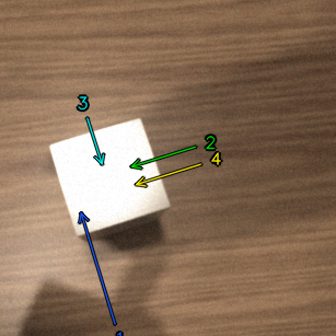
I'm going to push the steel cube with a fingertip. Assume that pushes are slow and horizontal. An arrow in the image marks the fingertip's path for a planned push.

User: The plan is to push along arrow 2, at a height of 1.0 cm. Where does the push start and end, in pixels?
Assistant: From (195, 146) to (131, 166)

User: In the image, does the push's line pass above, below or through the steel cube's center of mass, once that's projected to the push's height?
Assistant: Above it

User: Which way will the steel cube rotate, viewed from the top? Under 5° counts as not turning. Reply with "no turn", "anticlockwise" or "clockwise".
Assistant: anticlockwise
